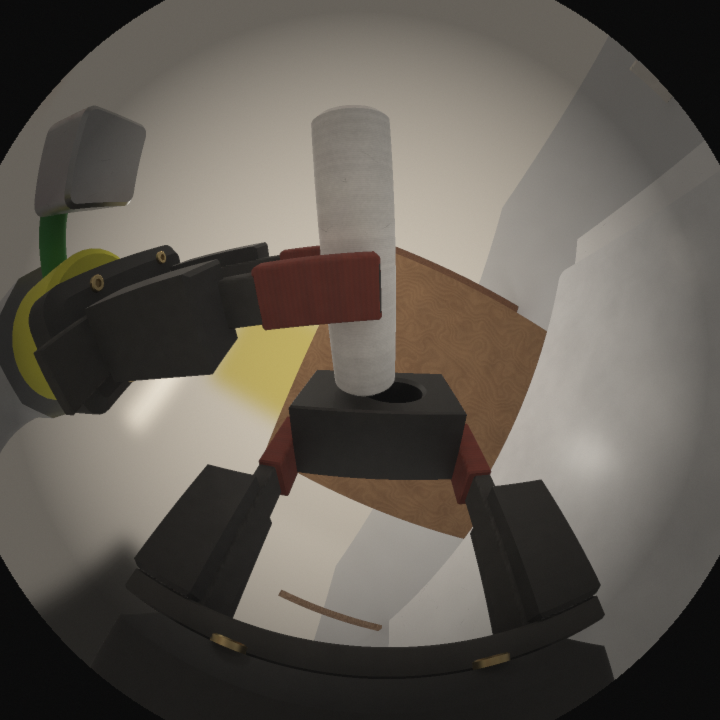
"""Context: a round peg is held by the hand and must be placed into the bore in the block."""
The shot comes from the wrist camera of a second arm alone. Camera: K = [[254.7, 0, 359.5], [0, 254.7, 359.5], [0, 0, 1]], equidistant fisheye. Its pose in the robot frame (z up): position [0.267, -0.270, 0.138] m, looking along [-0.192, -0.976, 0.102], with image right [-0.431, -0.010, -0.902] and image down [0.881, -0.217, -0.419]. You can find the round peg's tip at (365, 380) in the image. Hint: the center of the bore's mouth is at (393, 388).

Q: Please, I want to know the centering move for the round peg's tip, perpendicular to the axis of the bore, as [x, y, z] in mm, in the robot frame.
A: [-4.3, -0.5, -8.7]
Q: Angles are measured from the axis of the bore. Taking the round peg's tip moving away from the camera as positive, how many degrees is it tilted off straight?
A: 15°
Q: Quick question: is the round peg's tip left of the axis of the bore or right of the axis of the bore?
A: Left
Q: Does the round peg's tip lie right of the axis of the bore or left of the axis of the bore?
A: Left
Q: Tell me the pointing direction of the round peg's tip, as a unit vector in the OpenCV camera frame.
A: [0.05, 0.85, 0.52]
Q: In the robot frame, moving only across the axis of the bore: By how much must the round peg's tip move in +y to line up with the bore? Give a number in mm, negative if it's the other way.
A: -0.5
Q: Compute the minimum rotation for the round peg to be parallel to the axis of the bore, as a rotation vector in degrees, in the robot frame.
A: [5, -3, 14]
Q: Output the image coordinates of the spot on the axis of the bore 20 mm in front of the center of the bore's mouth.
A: (396, 329)
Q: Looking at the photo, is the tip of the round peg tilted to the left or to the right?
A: To the right.
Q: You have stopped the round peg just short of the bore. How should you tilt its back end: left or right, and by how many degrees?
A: Right, 2°
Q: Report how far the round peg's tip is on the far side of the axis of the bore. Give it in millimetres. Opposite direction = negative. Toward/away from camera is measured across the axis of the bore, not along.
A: -1.2
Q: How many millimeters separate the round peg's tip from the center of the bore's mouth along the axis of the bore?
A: 3.0 mm
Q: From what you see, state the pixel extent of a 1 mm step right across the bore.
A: 3.0
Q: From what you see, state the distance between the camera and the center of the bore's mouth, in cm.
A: 8.6 cm
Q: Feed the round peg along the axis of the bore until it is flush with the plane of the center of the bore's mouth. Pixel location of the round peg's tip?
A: (364, 389)
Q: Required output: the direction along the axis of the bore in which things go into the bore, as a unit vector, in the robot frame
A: [0.80, -0.48, -0.36]
